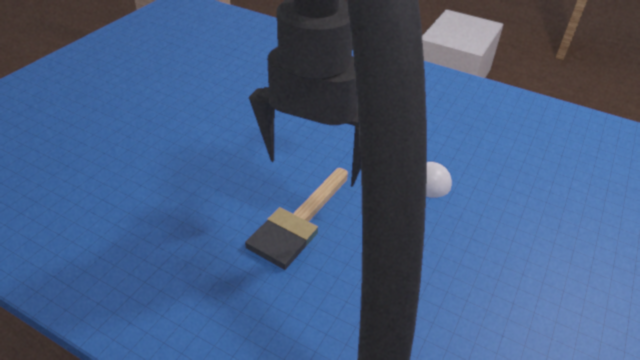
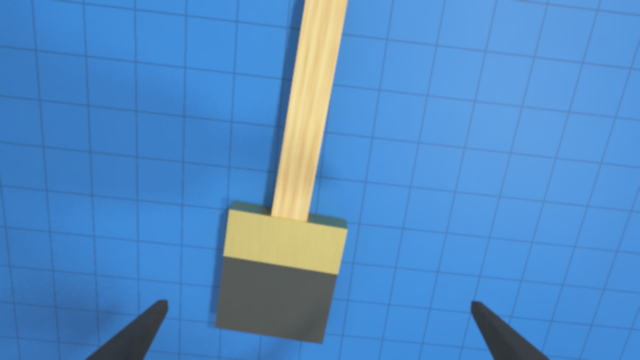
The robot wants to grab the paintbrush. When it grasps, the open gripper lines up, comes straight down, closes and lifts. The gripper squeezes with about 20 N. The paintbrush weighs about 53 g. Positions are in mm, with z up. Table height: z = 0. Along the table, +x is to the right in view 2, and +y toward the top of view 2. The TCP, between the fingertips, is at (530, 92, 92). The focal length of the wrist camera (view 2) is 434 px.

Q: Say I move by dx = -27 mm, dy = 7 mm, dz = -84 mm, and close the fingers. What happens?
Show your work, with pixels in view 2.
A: Open fingertips: (169, 197) and (364, 198)
Their height above the table: 8 mm
Way in: clear.
The fingers overlap it by 4 mm from their tips.
Width at the pads: 17 mm
Once gripped, the pads press on it head-on.
Weight: about 53 g
Center of mass: (289, 219), 12 mm horizontally from the middle of where it's gripped
The pads can hold that.
Answer: It's held firmly, and lifts cleanly.

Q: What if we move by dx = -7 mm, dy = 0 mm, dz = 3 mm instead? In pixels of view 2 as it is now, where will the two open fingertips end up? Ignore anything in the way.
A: (143, 309) and (451, 310)

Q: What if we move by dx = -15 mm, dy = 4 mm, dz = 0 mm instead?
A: (121, 293) and (426, 294)

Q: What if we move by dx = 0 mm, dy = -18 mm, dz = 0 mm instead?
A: (173, 350) and (465, 351)

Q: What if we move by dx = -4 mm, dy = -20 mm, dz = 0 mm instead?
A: (160, 355) and (451, 356)

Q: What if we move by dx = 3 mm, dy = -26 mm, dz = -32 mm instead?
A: (207, 315) and (445, 316)

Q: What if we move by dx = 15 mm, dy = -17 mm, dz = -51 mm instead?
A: (244, 272) and (463, 273)

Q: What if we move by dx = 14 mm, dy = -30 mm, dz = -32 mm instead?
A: (234, 324) and (471, 326)
